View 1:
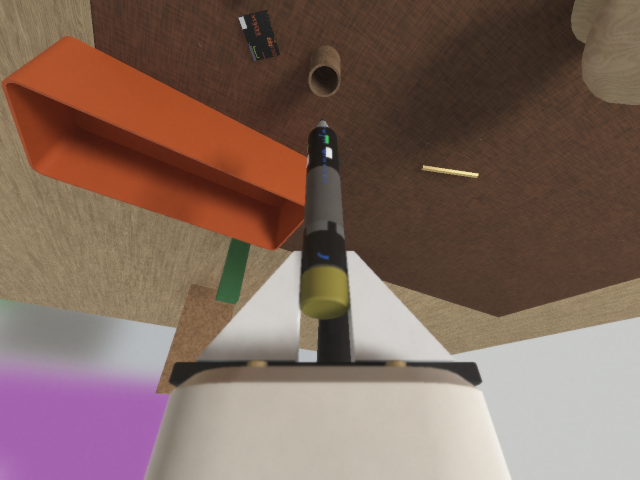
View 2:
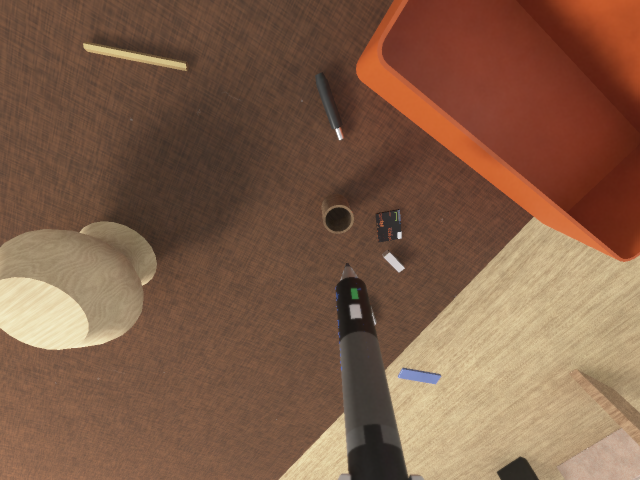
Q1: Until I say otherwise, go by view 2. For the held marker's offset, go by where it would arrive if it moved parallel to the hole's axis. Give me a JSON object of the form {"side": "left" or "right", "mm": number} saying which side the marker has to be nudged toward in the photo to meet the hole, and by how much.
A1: {"side": "right", "mm": 1.7}
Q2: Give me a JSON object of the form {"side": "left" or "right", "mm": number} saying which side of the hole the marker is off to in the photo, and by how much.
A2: {"side": "left", "mm": 1.7}
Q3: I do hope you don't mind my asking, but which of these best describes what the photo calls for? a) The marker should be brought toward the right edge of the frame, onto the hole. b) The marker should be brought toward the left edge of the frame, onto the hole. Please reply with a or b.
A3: a
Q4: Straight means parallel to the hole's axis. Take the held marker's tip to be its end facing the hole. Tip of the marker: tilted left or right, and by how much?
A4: Right by 3.2°
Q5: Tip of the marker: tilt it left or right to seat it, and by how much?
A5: Left by 3.2°
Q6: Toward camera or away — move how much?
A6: 5.7 mm toward the camera.
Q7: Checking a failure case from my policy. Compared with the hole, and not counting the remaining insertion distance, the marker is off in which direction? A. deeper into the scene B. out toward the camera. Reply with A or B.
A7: A
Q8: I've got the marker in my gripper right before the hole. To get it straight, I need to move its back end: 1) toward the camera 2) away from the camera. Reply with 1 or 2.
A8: 1
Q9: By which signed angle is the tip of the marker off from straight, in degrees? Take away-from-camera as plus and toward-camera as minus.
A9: -4.1°
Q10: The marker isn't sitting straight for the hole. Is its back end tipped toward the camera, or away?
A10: Away
